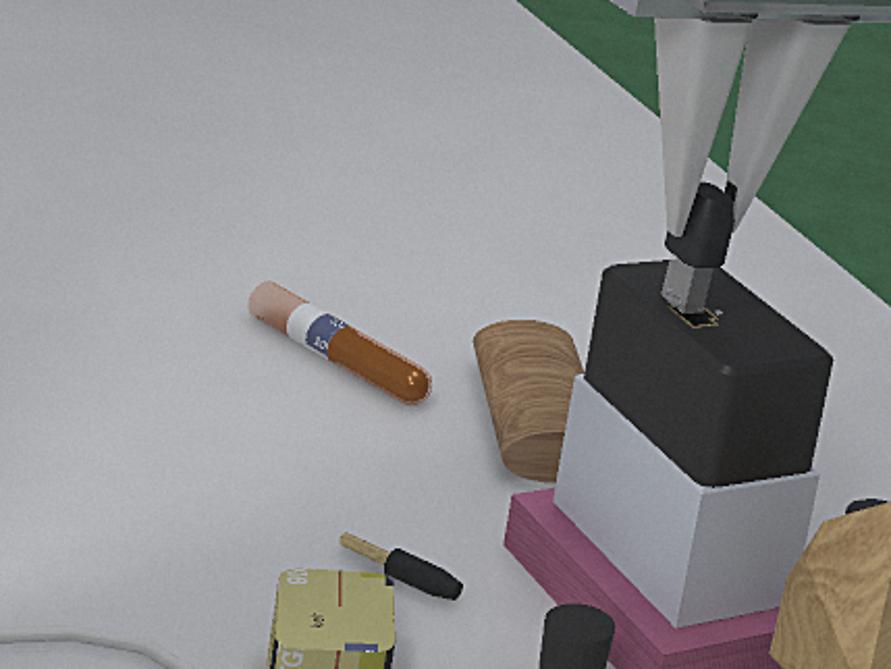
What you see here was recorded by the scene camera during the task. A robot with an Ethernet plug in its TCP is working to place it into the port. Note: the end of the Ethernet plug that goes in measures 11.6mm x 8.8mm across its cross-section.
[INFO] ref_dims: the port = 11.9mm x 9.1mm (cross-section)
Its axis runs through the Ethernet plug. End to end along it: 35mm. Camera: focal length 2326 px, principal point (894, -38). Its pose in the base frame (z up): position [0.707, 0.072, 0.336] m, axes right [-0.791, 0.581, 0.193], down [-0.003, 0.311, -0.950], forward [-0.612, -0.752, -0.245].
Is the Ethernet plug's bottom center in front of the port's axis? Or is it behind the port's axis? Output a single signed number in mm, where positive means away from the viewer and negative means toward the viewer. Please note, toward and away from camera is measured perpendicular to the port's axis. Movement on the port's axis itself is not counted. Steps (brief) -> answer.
Bottom at (681, 304), port at (693, 315)
Gap along the axis ≈ 0.5 mm
Pushed straight in, it lands at (681, 306)
Its miss has a component of 7.2 px away from the viewer
Scale that way ≈ 1.45 px/mm
Offset = 7.2 / 1.45 = 5.0 mm
Answer: 5.0
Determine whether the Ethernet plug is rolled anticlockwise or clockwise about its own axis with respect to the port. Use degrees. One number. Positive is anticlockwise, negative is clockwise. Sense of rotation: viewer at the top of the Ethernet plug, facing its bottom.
2
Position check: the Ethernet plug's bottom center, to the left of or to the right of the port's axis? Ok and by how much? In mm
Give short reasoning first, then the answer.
Bottom at (681, 304), port at (693, 315)
Gap along the axis ≈ 0.5 mm
Pushed straight in, it lands at (681, 306)
Its miss has a component of 13.5 px to the left
Scale that way ≈ 3.6 px/mm
Offset = 13.5 / 3.6 = 3.8 mm
Answer: Left, 3.8 mm
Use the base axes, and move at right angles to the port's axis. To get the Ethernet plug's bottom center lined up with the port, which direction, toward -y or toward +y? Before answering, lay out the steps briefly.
Move to the right ≈ 3.8 mm, along [-0.81, 0.58, 0.00]
Move away from the viewer ≈ -5.0 mm, along [-0.58, -0.81, 0.00]
y: 3.8 × 0.58 + -5.0 × -0.81 = 6.3 mm
Answer: +y
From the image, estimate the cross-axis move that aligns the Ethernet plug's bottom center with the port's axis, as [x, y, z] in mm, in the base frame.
[-0.2, 6.2, 0.0]
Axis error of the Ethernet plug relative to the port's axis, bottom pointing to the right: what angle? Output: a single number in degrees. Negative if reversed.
-3
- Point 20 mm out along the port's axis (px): (705, 249)
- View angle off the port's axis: 66°
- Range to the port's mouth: 65.6 cm
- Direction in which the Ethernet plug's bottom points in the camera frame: [-0.25, 0.94, 0.22]
